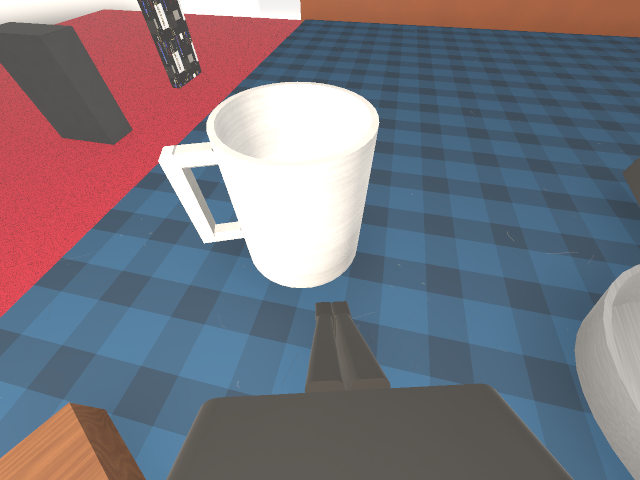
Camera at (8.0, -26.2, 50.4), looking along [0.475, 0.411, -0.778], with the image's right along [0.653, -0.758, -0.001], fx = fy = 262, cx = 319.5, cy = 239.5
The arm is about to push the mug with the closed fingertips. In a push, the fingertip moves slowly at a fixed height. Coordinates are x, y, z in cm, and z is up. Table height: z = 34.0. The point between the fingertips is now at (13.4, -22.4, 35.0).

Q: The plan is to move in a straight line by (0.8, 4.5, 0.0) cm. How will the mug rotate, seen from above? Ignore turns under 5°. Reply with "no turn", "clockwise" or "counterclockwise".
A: clockwise

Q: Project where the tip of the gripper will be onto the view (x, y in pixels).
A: (289, 266)

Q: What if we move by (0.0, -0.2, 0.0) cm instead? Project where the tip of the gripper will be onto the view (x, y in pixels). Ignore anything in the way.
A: (333, 316)

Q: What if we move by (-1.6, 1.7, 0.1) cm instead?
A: (293, 315)
